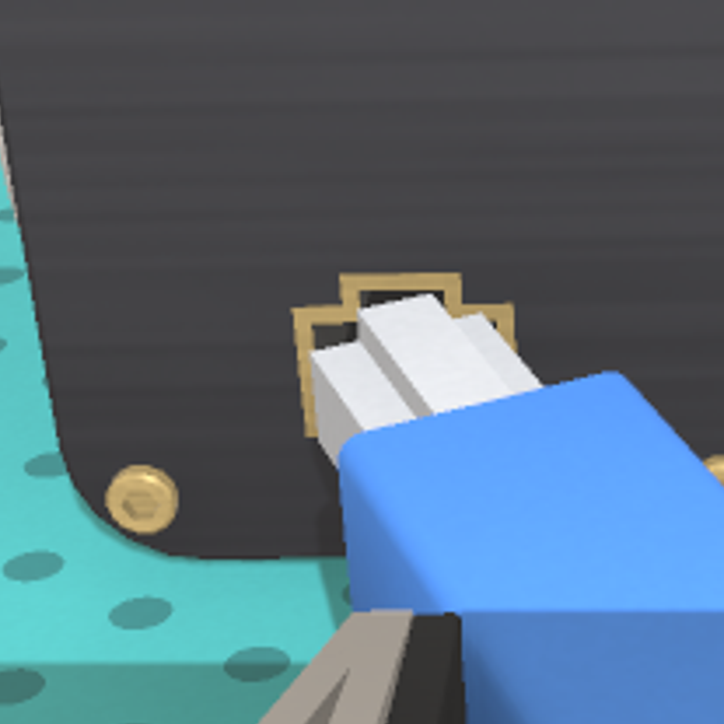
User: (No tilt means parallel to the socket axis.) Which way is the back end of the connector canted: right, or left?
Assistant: It's canted right.
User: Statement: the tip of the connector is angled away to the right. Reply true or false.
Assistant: false
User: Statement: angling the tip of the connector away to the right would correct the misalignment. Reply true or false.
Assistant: true
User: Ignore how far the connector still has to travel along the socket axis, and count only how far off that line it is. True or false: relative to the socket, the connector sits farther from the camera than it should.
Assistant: False
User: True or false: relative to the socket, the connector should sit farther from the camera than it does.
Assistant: True
